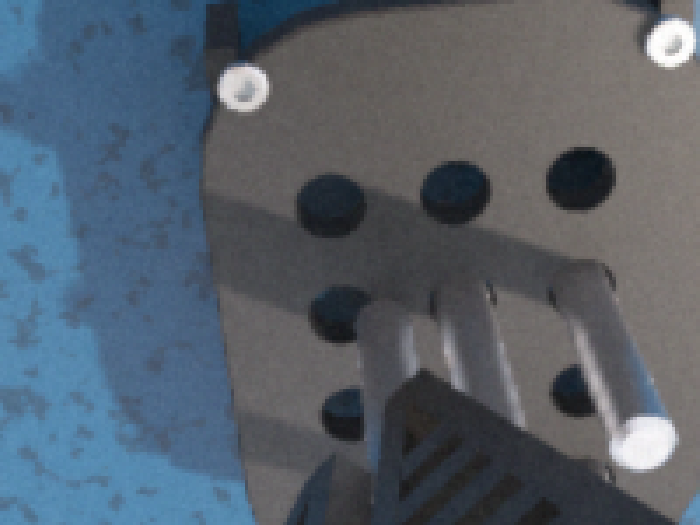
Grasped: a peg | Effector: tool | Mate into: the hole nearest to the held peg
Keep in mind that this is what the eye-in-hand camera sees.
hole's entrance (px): (342, 315)
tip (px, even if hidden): (383, 321)
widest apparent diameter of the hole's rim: 68 px
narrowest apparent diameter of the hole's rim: 59 px
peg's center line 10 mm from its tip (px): (389, 366)
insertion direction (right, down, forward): [-0.05, -0.51, 0.86]
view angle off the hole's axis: 30 degrees
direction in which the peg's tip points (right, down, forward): [-0.03, -0.44, 0.90]
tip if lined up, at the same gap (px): (342, 316)

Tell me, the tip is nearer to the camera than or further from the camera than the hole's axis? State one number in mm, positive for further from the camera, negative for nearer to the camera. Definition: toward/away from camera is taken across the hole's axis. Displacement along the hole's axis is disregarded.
1

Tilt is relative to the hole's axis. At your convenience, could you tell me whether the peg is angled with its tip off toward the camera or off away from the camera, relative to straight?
Away

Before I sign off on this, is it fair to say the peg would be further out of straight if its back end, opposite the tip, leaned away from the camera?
No
